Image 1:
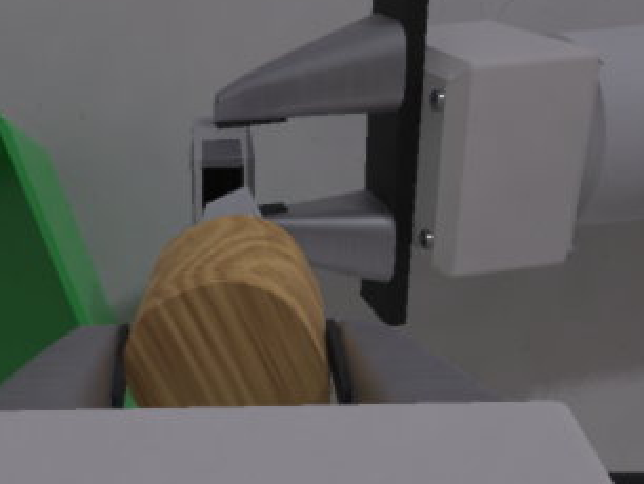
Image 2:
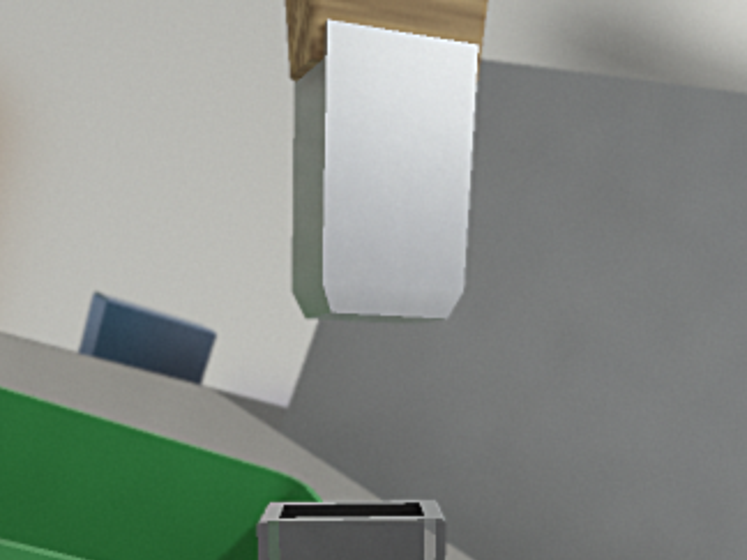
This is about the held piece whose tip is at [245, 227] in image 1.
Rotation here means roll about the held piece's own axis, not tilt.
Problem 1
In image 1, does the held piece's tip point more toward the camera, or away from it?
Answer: away
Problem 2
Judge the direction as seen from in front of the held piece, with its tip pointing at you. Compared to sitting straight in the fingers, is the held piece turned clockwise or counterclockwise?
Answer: clockwise
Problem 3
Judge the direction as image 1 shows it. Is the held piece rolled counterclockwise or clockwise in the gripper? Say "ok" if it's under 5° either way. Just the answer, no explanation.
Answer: counterclockwise
